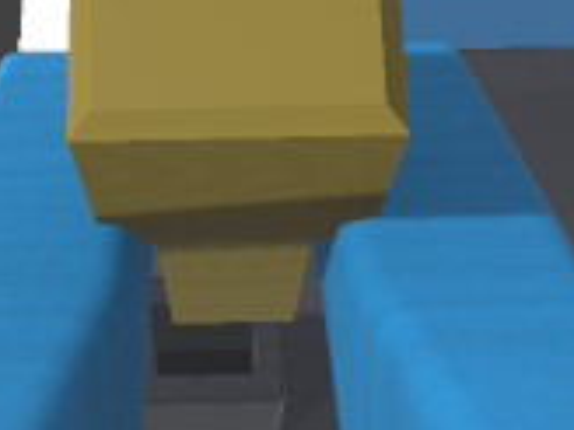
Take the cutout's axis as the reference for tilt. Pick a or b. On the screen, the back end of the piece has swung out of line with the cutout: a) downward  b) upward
a

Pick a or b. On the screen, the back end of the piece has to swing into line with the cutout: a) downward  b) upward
b

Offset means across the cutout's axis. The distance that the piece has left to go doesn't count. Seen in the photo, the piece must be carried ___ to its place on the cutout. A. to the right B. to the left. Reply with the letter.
B

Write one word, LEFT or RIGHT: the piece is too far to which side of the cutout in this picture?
RIGHT
